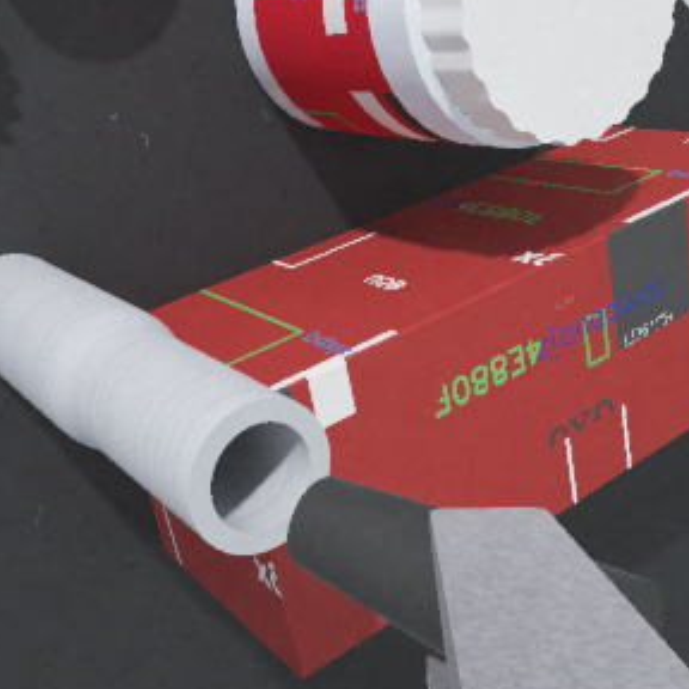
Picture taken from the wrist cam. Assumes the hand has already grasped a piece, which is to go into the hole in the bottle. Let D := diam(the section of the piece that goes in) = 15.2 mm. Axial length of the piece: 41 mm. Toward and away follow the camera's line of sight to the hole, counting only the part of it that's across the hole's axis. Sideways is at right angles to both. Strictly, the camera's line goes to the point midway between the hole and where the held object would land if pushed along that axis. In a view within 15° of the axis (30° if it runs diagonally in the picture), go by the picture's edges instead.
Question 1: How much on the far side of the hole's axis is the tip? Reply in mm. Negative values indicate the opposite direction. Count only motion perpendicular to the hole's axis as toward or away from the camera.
0.5
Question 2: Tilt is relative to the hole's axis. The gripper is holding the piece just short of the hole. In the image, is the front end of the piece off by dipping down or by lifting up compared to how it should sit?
down
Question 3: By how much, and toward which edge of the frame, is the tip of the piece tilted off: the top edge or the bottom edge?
8.2° toward the bottom edge
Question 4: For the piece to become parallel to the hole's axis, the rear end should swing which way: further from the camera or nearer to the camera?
nearer
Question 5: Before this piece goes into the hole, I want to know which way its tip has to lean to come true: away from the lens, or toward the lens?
Away from the lens
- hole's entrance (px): (262, 477)
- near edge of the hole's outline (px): (223, 450)
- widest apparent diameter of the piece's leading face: 97 px
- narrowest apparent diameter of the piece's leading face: 55 px
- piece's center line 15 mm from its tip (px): (416, 565)
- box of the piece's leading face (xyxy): [287, 476, 350, 568]
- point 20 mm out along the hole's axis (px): (344, 532)
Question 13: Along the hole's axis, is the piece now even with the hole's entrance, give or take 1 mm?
no
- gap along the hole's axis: 14.6 mm
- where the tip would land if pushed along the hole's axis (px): (261, 482)
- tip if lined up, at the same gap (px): (320, 516)
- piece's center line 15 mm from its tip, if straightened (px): (392, 571)
